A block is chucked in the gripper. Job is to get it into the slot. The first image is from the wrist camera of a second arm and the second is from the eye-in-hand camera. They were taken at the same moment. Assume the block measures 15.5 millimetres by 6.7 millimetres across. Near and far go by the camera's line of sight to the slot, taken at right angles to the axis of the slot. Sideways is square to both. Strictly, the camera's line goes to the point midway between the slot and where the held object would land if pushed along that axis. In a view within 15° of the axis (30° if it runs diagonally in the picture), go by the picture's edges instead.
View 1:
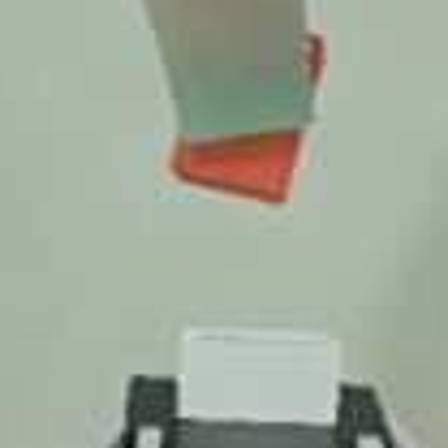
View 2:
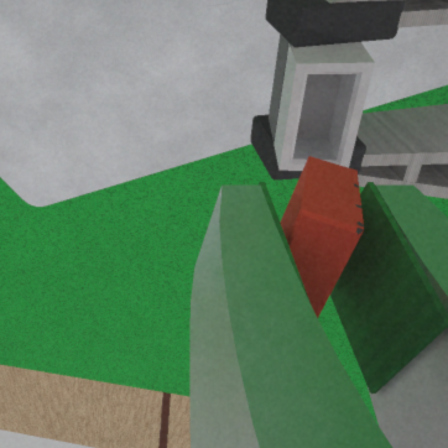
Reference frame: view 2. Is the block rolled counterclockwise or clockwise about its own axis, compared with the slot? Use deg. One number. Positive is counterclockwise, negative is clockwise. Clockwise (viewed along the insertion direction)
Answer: -13

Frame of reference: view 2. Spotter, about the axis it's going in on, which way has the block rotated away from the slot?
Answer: Clockwise

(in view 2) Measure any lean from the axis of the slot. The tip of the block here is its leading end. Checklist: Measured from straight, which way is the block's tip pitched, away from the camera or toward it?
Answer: The tip is pitched 17° away from the camera.

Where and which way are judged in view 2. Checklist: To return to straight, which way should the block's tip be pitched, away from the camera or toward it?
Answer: The tip should be pitched 17° toward the camera.

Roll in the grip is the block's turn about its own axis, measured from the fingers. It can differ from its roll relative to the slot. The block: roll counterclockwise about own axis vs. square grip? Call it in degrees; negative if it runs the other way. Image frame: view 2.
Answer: -11

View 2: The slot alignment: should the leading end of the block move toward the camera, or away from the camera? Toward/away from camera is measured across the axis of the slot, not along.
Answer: Toward

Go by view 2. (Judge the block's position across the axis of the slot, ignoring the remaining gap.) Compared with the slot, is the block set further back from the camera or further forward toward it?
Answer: Further back
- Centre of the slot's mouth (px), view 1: (258, 337)
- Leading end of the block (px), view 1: (226, 188)
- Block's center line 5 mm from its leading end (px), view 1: (236, 153)
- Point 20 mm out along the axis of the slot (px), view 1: (267, 187)
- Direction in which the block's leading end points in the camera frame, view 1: [-0.27, 0.95, -0.12]
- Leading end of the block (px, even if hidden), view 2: (311, 208)
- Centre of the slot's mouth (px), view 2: (323, 120)
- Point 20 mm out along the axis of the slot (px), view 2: (346, 182)
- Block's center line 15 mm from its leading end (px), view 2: (307, 249)
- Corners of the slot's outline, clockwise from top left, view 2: (308, 75), (357, 75), (337, 161), (293, 160)
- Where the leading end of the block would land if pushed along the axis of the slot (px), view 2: (295, 146)
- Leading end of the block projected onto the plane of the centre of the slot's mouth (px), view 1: (218, 331)

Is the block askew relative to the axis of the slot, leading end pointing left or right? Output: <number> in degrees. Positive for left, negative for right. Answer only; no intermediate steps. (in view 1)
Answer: 13

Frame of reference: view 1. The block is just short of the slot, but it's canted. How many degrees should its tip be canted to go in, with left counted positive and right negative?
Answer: -13°
